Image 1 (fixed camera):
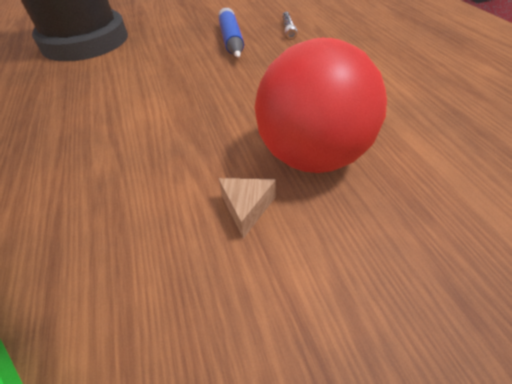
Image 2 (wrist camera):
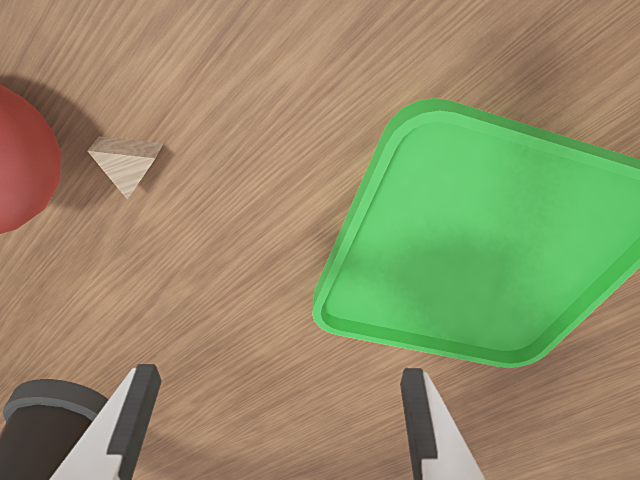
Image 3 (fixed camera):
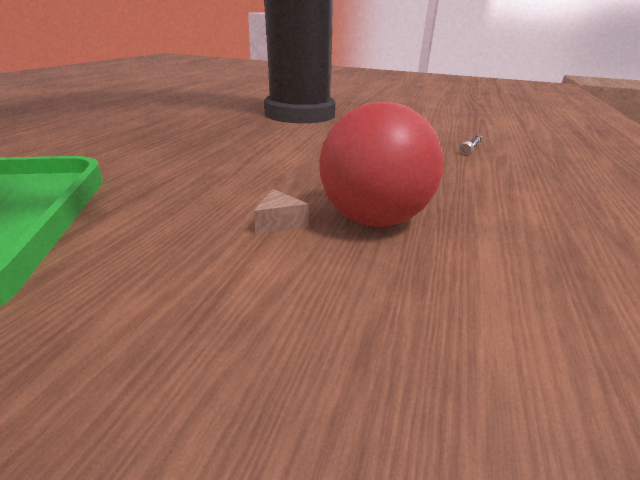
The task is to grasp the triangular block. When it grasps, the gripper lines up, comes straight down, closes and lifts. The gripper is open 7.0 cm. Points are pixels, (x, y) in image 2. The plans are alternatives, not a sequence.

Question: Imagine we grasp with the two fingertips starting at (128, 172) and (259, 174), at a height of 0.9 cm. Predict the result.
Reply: A finger hits the triangular block on the way in.

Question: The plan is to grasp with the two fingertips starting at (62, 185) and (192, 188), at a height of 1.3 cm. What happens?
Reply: A finger hits the ball on the way in.
